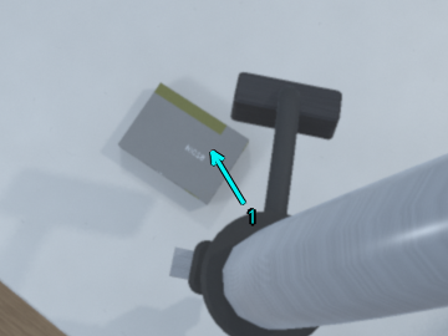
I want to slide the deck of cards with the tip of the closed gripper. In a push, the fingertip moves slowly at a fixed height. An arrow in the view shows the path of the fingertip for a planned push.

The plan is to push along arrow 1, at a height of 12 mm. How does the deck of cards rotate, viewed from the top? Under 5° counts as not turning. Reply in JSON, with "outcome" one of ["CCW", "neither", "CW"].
{"outcome": "CCW"}
